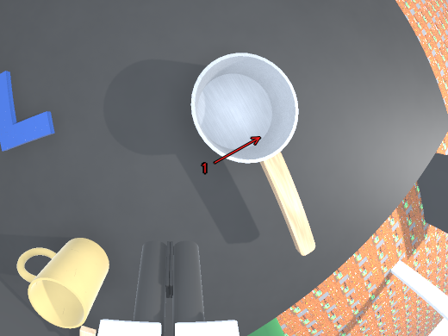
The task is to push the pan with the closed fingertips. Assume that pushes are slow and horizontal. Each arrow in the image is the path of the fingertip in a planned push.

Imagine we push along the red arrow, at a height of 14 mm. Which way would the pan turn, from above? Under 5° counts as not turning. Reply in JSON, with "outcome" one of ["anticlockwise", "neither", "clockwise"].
{"outcome": "anticlockwise"}
